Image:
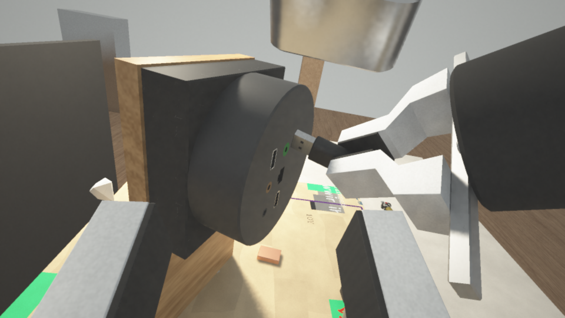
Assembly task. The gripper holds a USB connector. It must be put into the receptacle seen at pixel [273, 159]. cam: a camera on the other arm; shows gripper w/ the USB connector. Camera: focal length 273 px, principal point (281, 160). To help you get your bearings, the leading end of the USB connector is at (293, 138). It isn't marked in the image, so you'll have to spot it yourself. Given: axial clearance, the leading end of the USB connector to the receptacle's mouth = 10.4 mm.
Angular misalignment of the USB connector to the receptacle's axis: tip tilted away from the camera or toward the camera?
toward

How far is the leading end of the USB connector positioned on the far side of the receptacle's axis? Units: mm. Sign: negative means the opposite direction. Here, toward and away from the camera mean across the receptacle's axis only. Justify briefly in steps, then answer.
Tip at (293, 138), receptacle at (273, 159)
Gap along the axis ≈ 10.4 mm
Pushed straight in, it lands at (277, 133)
Its miss has a component of 4.7 px toward the camera
Scale that way ≈ 0.57 px/mm
Offset = 4.7 / 0.57 = 8.2 mm
=> -8.2

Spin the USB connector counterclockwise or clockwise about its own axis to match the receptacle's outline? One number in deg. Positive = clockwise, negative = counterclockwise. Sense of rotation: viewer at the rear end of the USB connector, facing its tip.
+26

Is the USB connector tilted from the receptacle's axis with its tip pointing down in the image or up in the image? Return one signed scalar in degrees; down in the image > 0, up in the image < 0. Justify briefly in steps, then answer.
Tip at (293, 138)
20 mm back along its center line: (325, 153)
If it were straight, that would be at (326, 148)
The difference has a component of 4.3 px down in the image
At about 1.8 px/mm, that's 4.3 / 1.8 = 2.4 mm
Its rear end leans asin(2.4 / 20) = 7° that way, so its tip points up in the image
=> -7

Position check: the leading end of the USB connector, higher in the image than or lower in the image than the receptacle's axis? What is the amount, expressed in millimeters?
15.6 mm higher

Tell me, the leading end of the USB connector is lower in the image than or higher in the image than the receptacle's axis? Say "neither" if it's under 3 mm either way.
higher

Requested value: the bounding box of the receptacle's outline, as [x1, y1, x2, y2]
[270, 148, 276, 169]

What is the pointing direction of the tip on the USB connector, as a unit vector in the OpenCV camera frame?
[-0.89, -0.44, 0.13]

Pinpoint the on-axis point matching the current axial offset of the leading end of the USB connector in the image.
(288, 164)

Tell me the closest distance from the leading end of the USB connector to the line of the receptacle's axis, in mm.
17.7
